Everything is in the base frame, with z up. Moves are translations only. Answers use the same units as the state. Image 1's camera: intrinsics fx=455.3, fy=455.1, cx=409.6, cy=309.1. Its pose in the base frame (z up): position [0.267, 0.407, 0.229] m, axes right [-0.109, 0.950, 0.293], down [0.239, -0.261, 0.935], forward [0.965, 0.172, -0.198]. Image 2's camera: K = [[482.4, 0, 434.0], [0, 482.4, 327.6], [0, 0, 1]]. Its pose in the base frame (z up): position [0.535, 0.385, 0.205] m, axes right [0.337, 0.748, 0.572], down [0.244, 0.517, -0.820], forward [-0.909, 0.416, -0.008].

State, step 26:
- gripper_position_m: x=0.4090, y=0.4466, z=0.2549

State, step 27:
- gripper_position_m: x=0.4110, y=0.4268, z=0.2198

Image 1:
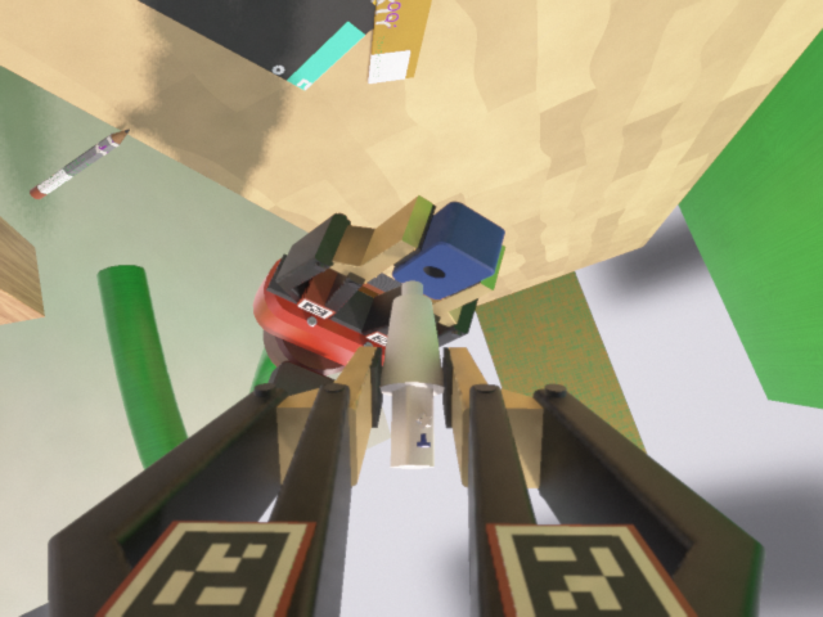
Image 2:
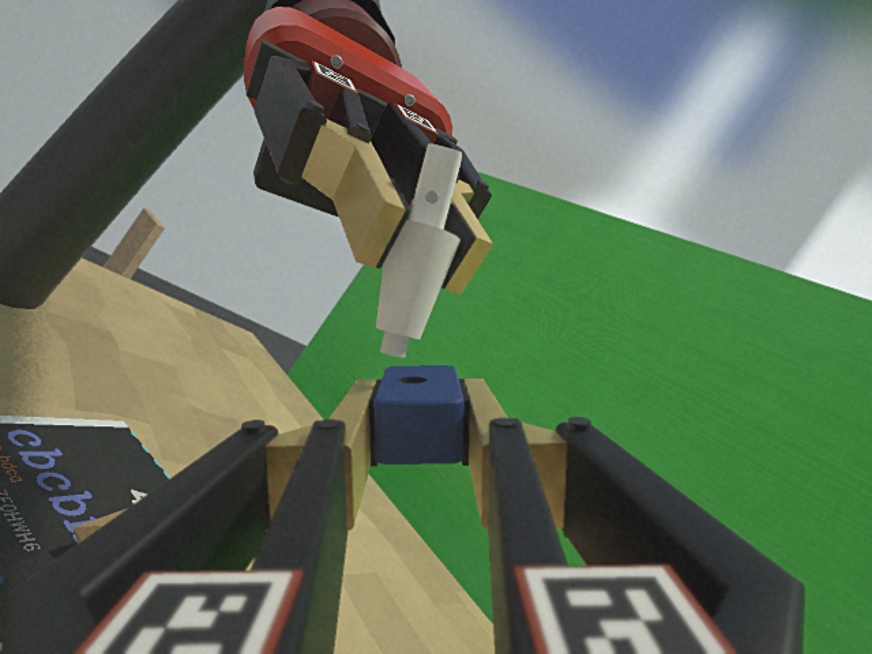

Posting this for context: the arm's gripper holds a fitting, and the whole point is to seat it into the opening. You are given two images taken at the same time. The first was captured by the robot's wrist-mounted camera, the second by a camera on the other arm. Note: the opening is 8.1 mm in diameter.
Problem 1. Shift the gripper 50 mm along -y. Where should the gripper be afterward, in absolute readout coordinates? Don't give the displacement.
x=0.4110, y=0.3768, z=0.2198
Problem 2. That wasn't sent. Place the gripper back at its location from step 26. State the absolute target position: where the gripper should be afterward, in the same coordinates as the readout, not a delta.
x=0.4090, y=0.4466, z=0.2549
